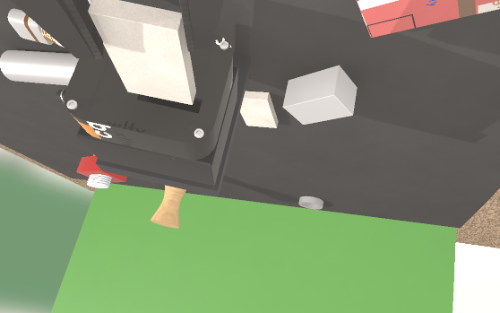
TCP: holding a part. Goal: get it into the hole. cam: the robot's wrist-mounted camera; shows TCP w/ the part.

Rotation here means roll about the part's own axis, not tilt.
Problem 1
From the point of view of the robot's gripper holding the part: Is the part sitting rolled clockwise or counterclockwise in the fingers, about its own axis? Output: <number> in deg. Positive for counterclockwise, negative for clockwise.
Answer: -19.1
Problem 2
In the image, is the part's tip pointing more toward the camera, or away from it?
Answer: away
